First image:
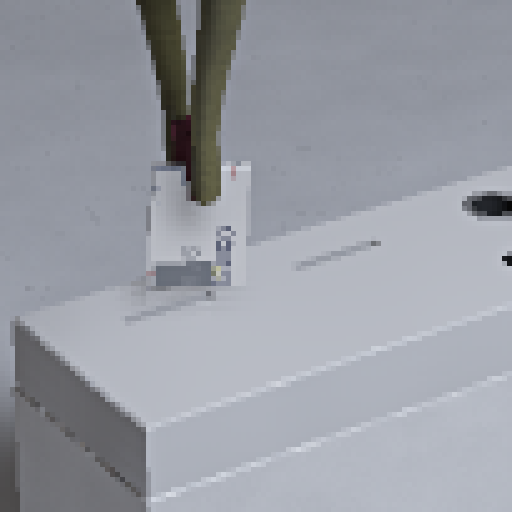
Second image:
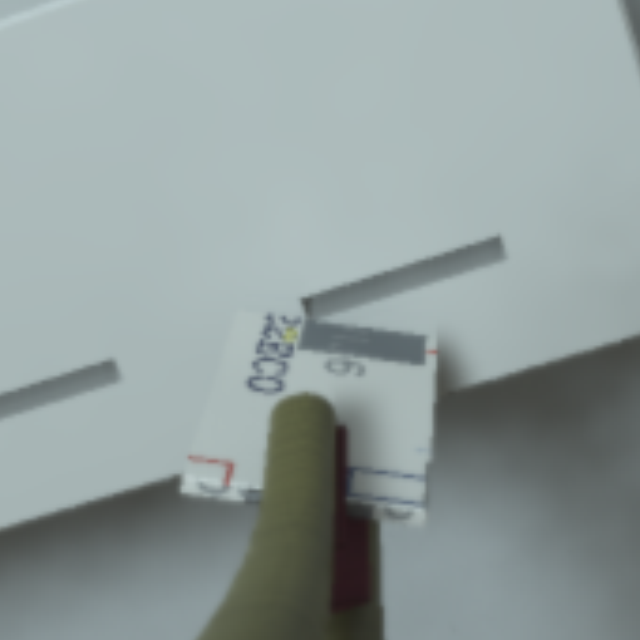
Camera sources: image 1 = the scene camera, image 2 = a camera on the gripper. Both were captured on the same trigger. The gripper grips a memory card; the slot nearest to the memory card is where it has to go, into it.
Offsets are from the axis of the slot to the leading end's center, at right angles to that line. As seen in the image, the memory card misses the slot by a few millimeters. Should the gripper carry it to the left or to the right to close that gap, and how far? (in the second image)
To the right, 7.8 mm
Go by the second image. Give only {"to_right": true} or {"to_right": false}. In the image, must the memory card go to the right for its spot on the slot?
{"to_right": true}
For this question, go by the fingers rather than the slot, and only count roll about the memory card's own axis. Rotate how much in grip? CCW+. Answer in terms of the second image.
+26°
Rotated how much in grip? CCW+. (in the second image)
-26°
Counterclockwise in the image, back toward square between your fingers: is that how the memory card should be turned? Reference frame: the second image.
Yes
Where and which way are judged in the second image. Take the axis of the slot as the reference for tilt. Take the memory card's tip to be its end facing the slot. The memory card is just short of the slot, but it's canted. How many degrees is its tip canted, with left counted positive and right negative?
-4°
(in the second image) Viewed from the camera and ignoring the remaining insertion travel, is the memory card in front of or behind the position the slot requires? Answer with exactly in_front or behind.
behind
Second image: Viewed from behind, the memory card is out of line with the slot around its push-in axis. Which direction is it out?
Clockwise
